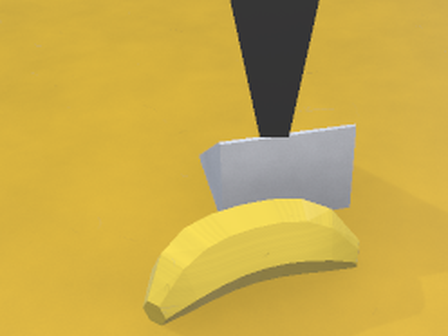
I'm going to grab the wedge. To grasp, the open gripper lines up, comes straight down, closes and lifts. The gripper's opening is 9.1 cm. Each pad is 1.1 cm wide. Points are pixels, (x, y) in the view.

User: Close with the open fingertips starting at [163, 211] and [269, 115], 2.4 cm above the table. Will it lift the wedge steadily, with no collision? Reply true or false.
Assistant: false
